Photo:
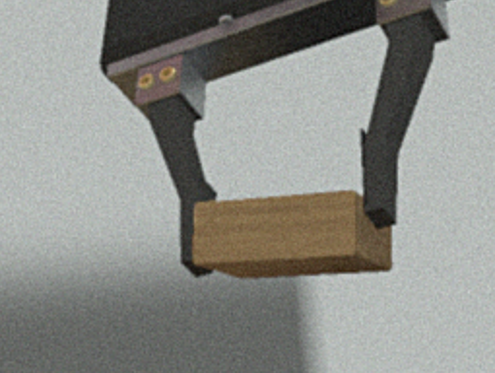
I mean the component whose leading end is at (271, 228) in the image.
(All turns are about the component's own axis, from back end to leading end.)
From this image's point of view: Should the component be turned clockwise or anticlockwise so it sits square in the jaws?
anticlockwise
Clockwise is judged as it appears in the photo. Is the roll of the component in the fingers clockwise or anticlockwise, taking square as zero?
clockwise
